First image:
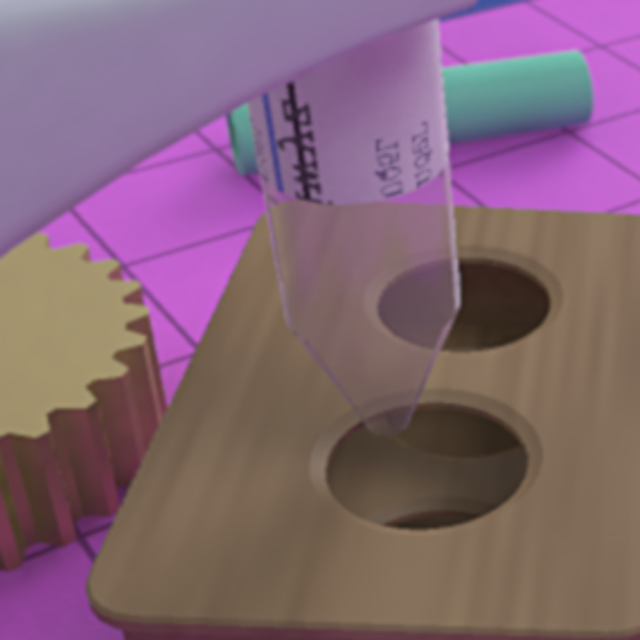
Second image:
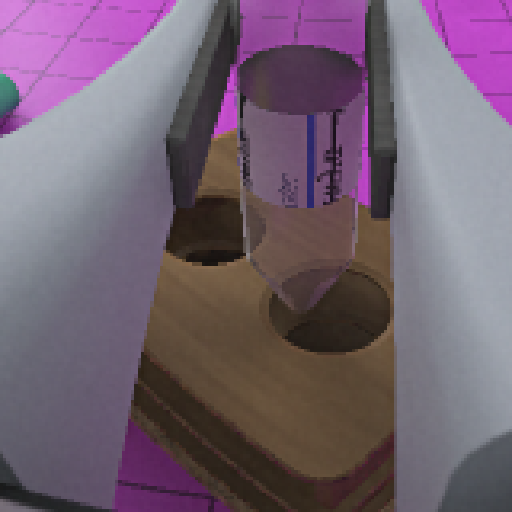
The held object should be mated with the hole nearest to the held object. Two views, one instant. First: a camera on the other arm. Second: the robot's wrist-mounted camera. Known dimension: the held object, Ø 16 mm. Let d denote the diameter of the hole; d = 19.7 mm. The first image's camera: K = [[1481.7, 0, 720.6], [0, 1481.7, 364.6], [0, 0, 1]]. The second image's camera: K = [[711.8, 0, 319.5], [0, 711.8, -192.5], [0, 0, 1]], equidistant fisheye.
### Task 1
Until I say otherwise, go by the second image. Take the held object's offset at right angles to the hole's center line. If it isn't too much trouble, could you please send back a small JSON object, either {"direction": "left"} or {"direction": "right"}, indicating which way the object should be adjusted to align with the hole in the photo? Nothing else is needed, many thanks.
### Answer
{"direction": "right"}
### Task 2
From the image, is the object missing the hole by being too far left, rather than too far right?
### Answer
Yes
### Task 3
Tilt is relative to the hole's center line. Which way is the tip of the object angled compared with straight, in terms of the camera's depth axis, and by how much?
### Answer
Away from the camera, 2.3°
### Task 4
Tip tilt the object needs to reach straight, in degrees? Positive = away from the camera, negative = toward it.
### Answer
-2.3°
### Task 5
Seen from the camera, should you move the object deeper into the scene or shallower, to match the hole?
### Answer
Deeper
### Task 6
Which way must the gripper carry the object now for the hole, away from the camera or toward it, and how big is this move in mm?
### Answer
Away from the camera, 1.3 mm.
